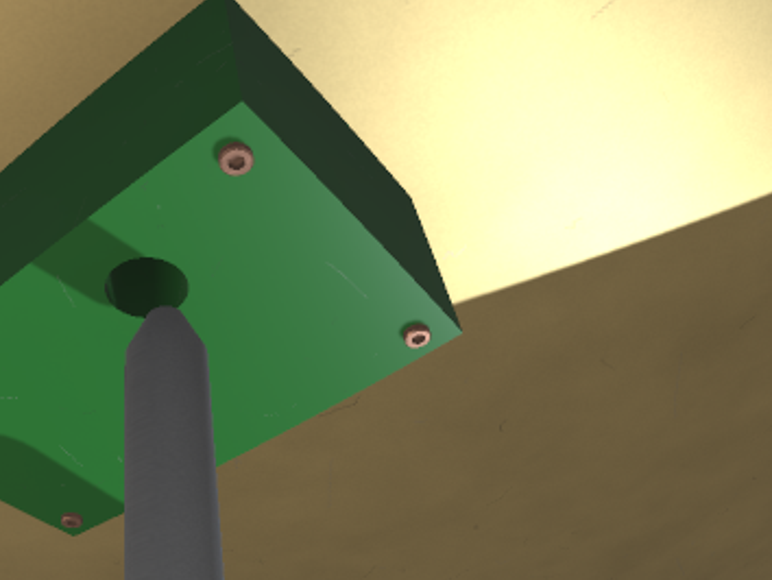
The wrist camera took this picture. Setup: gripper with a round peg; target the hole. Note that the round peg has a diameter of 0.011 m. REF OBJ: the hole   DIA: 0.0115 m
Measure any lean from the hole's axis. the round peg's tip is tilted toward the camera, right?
yes

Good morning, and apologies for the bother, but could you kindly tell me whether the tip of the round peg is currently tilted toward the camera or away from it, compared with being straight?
Toward

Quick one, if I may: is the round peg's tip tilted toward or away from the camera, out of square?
Toward

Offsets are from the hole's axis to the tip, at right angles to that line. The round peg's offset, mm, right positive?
3 mm

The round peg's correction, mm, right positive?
-3 mm

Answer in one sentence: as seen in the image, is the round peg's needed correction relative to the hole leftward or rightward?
Its needed correction is leftward.

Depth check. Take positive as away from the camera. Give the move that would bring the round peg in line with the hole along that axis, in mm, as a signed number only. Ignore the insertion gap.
-4
